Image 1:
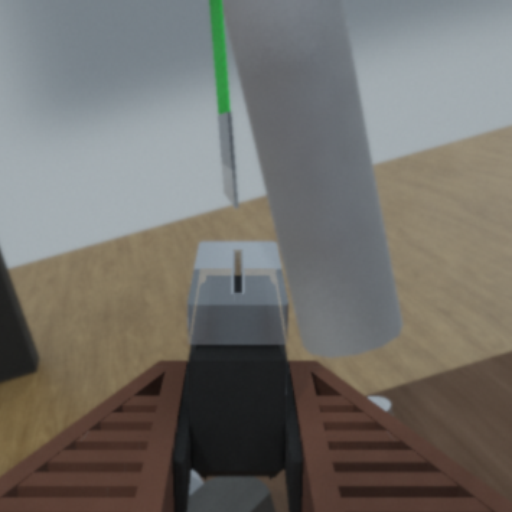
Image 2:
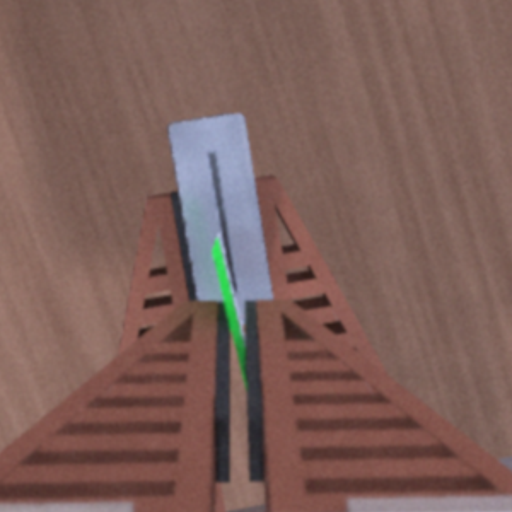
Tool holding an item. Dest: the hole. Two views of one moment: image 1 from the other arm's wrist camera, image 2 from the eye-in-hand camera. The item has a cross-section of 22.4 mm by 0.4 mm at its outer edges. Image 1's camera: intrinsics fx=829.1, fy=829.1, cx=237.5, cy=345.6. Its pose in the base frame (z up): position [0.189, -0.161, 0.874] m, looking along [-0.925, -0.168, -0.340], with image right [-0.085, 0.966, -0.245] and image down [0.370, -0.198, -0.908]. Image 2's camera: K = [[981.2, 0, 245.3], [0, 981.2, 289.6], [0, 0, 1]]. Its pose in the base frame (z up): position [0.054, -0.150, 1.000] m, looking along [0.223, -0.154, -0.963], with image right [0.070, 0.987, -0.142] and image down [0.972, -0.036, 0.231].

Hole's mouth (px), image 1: (237, 268)
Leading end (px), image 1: (230, 199)
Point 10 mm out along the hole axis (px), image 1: (237, 196)
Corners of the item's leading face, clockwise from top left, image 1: (224, 193), (227, 193), (238, 207), (234, 207)
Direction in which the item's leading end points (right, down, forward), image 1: [0.08, 0.96, 0.26]
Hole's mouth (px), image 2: (223, 224)
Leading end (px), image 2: (235, 305)
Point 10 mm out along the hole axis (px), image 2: (228, 231)
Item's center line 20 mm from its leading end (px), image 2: (235, 324)
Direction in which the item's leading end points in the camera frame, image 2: [-0.01, -0.11, 0.99]
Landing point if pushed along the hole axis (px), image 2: (229, 291)
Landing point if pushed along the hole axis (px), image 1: (230, 291)
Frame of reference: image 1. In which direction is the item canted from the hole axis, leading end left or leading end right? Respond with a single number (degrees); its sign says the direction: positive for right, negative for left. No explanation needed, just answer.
4
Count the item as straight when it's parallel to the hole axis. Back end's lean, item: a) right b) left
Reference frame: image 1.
b
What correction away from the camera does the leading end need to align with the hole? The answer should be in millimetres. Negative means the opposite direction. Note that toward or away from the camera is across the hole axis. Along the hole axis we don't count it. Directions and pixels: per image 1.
11
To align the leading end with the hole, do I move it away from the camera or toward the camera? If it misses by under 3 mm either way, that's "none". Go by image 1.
Away
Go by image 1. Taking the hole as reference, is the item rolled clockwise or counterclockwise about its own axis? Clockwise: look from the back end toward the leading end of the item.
Counterclockwise
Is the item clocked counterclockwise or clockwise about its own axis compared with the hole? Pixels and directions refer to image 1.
Counterclockwise
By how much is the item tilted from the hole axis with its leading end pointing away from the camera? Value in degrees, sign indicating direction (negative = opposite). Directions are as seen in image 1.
-5
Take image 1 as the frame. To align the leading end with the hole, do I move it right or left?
Right
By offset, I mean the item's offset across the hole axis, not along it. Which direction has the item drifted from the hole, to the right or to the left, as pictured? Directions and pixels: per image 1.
It has drifted to the left.
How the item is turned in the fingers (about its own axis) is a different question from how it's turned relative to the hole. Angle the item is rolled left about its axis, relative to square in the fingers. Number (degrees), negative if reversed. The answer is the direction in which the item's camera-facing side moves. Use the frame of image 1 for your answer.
-13
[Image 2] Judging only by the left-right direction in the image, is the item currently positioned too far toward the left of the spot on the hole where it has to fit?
No
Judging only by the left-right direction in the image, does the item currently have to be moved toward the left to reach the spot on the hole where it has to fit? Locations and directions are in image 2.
Yes
